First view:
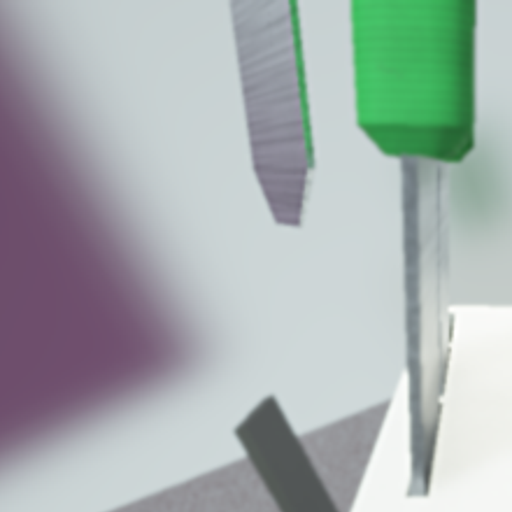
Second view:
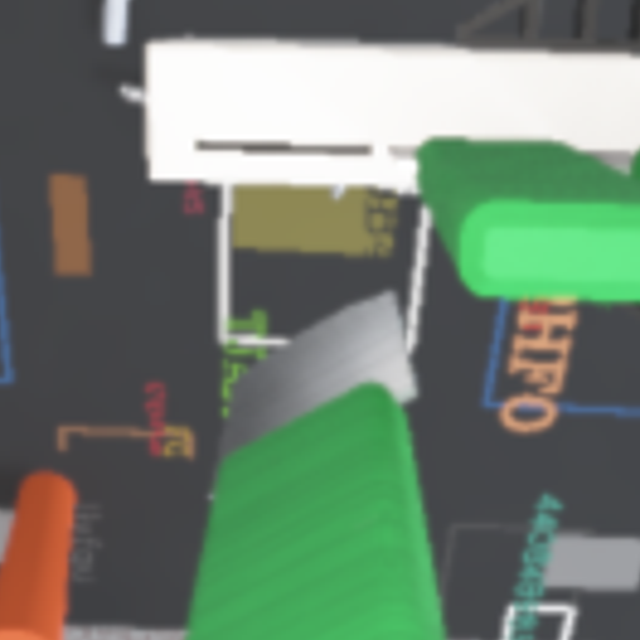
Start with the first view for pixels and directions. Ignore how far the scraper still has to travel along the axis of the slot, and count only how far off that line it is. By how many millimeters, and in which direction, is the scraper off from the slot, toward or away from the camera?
2.5 mm toward the camera
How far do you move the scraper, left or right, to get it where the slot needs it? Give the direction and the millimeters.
25.9 mm right
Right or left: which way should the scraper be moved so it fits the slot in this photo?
right
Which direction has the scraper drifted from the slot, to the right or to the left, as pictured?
It has drifted to the left.
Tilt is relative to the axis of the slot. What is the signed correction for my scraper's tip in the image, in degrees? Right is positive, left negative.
-2°
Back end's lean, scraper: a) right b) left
b
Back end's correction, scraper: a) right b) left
a
